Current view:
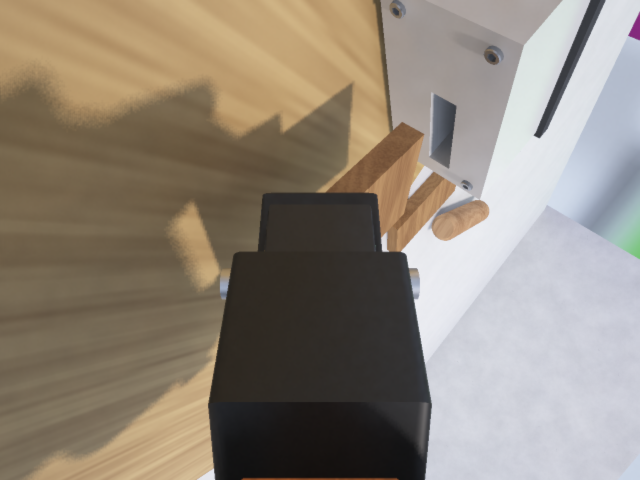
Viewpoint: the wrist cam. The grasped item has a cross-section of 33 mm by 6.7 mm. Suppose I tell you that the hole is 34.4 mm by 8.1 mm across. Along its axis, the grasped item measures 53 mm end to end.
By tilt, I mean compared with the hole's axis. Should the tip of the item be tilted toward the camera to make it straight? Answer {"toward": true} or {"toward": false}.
{"toward": true}
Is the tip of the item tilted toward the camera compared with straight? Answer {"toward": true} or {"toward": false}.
{"toward": false}
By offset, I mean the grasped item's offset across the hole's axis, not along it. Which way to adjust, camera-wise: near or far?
Far.
